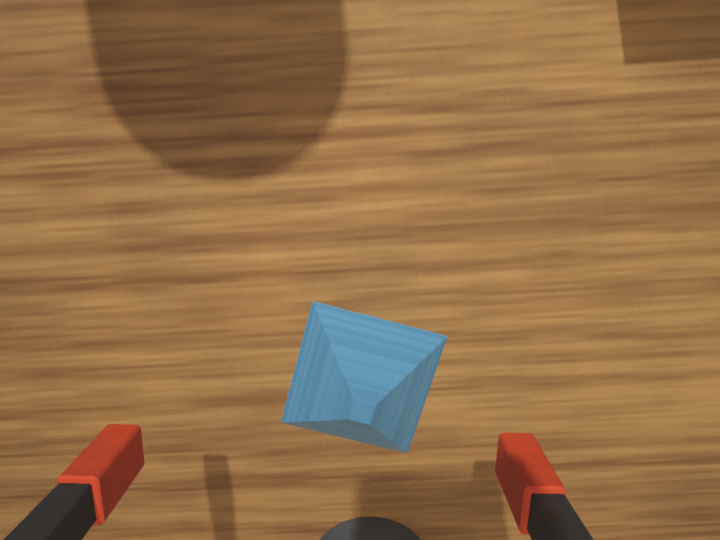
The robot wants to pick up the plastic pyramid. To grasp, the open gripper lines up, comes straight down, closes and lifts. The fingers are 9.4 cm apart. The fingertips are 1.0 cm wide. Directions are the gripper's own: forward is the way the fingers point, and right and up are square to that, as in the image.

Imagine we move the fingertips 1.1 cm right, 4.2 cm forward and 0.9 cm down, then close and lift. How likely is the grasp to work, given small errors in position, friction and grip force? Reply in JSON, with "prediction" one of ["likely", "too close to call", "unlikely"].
{"prediction": "unlikely"}

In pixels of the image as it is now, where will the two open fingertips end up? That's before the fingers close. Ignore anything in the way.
(229, 397) and (492, 402)
